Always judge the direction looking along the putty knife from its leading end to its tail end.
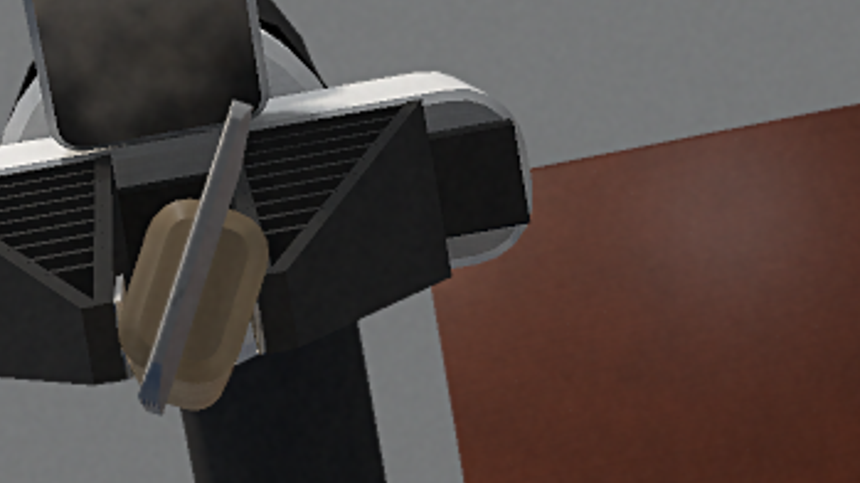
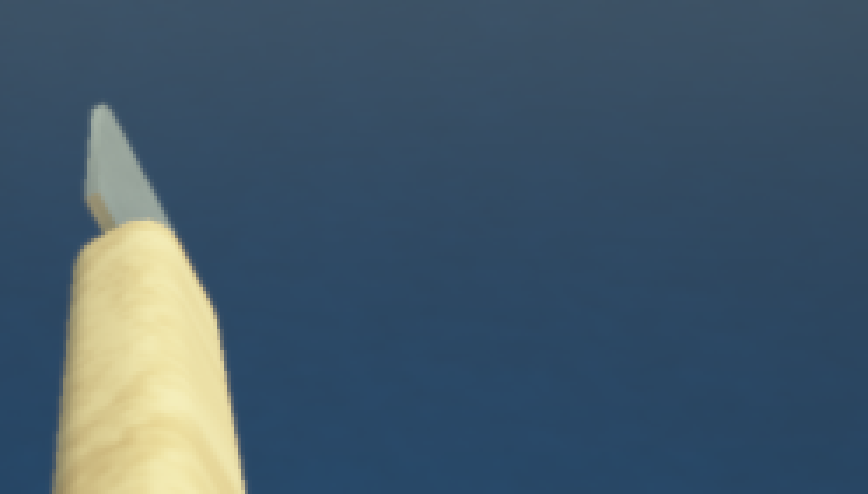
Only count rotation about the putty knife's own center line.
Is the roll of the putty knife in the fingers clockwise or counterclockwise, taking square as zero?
clockwise
